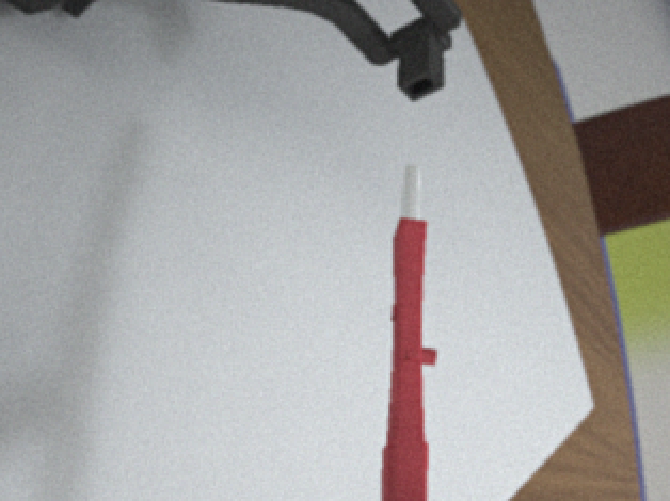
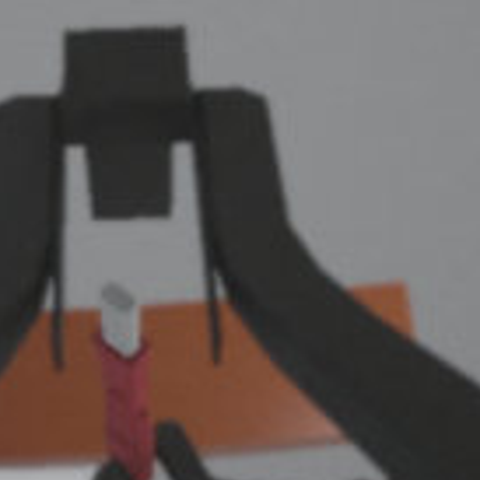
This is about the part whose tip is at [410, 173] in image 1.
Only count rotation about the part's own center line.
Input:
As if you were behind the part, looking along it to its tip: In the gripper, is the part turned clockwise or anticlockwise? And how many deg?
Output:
clockwise, 11.9°
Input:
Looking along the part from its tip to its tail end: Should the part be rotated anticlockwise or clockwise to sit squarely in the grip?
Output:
clockwise
